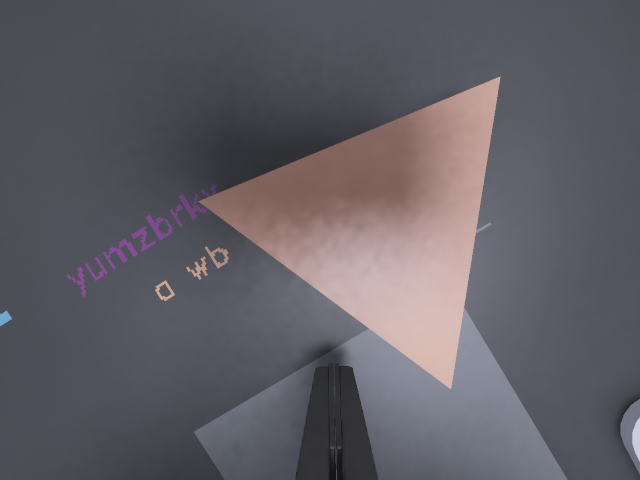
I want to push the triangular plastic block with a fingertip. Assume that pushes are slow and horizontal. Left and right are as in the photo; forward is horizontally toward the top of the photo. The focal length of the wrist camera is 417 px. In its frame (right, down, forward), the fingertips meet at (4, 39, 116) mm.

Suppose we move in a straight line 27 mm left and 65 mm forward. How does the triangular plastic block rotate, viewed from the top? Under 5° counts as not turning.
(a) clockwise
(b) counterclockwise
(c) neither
a
